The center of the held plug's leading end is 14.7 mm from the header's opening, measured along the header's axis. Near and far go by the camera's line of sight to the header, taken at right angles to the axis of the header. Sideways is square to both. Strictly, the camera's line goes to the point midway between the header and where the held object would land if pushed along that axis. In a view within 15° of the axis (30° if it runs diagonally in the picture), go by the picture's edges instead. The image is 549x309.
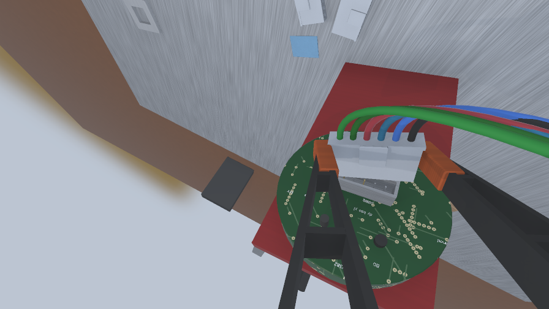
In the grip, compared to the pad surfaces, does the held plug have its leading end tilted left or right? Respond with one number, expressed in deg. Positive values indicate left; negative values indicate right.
-11.2

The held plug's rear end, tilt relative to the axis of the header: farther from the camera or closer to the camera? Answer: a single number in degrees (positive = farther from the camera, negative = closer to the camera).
4.3

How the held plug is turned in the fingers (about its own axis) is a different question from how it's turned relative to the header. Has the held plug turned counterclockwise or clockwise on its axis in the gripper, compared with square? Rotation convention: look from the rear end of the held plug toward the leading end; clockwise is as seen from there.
clockwise

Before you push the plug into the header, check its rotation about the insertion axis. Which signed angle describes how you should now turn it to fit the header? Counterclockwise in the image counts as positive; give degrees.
-11.6°

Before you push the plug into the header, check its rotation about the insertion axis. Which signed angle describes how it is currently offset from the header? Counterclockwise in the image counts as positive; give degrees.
+11.6°

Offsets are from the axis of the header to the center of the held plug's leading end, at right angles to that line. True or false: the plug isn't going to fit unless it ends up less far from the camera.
False

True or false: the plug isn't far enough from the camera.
True

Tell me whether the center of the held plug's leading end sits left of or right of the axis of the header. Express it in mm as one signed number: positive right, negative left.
4.5

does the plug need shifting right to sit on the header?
no

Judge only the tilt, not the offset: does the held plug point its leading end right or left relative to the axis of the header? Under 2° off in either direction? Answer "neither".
right

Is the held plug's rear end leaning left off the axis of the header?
yes
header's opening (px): [360, 177]
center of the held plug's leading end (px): [370, 172]
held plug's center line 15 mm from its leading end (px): [372, 153]
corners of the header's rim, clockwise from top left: [330, 161], [396, 181], [393, 194], [325, 172]
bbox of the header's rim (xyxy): [325, 161, 396, 194]
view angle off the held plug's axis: 38.7°
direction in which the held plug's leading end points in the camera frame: [0.23, 0.68, 0.70]
